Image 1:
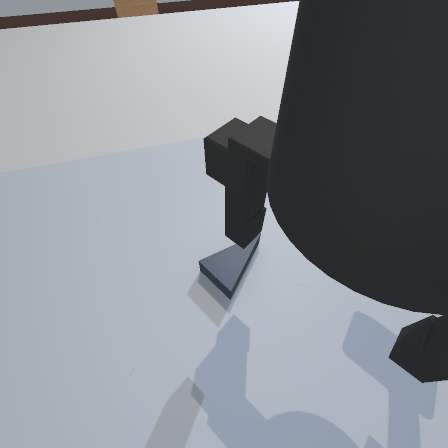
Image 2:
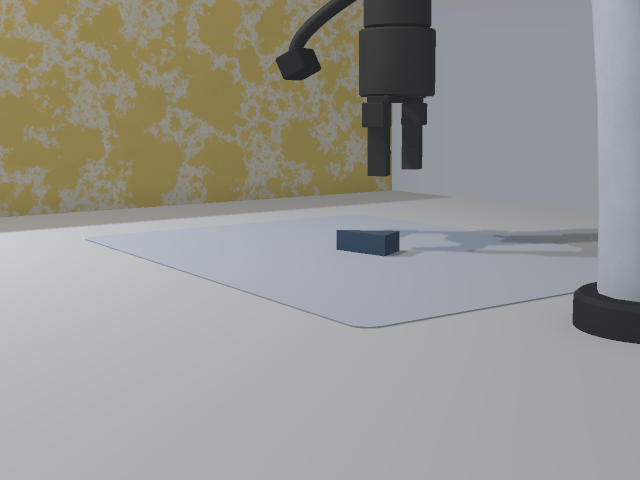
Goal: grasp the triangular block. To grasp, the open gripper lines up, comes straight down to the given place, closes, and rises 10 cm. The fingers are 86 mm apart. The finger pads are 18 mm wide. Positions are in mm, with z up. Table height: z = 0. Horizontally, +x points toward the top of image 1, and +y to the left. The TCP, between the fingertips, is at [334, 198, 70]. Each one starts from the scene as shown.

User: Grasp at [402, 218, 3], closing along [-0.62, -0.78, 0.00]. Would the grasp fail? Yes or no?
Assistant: No

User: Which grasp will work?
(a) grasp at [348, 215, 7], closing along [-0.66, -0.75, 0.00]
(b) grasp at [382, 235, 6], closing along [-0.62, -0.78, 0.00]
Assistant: (b)

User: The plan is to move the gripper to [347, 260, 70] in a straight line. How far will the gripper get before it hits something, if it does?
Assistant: All the way

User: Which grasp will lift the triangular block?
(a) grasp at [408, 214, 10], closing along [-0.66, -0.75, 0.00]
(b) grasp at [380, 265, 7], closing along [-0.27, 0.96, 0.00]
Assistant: (a)

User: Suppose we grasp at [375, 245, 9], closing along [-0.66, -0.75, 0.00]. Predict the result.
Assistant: It's held firmly, and lifts cleanly.

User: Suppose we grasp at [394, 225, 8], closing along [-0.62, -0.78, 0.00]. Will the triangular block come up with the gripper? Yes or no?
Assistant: Yes

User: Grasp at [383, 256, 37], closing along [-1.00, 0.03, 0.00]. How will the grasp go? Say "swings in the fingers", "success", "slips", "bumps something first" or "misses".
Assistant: misses

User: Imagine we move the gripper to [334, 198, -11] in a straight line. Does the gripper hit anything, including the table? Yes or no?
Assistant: Yes

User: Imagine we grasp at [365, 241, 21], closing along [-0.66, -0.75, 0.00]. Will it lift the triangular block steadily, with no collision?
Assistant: No.

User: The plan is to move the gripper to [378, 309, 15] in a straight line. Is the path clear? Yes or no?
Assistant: Yes

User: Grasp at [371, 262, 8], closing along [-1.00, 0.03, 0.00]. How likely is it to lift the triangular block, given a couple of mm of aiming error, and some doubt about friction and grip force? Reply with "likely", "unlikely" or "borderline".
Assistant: borderline
